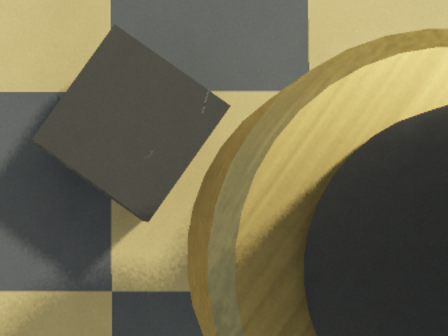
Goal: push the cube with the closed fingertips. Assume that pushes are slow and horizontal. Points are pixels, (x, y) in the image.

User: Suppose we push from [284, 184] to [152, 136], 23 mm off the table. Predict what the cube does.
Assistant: It slides along with almost no turn.
